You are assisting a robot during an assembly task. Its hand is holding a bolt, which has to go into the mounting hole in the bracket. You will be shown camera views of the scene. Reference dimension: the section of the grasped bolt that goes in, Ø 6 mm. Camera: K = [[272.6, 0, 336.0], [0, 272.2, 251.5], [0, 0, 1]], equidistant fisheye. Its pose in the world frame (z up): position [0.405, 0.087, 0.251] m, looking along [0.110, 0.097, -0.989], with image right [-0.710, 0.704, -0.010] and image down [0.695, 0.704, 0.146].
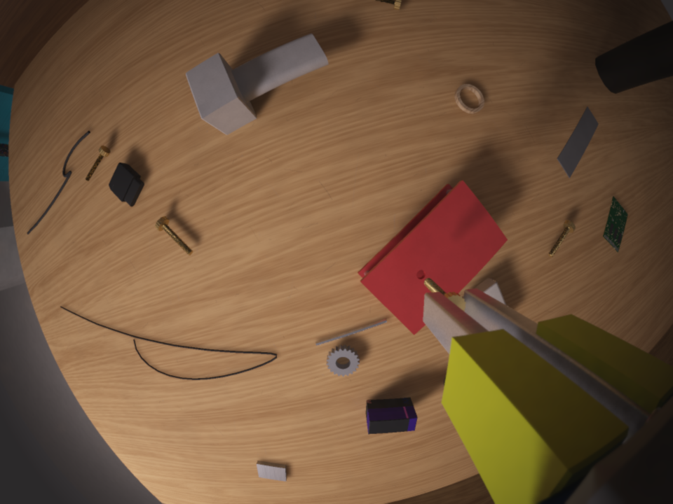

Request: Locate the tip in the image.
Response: [428, 281]
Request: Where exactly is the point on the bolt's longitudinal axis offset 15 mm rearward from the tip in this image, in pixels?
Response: [435, 289]
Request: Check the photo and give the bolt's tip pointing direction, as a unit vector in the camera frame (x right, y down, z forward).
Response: [0.01, -0.20, 0.98]
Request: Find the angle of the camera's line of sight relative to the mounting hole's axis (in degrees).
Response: 21.6°
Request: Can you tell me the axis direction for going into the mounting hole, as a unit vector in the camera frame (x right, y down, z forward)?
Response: [0.01, -0.15, 0.99]
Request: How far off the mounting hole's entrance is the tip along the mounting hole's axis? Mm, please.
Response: 21.7 mm
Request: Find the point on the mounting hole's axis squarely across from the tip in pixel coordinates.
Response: [430, 281]
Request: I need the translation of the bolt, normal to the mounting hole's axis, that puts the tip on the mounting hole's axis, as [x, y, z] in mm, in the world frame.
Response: [-1.2, 1.2, 0.0]
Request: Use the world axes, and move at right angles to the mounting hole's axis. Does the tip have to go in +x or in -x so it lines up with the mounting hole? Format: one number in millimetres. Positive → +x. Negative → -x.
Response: -1.2
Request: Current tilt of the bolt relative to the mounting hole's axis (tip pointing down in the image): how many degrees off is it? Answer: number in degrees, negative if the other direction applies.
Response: -3.1
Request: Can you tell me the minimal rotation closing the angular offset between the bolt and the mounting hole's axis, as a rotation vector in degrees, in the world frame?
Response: [2, -2, 0]
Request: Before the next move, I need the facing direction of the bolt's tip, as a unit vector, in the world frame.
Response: [-0.04, -0.04, -1.00]
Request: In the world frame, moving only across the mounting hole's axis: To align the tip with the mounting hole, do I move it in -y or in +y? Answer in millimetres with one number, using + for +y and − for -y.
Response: 1.2
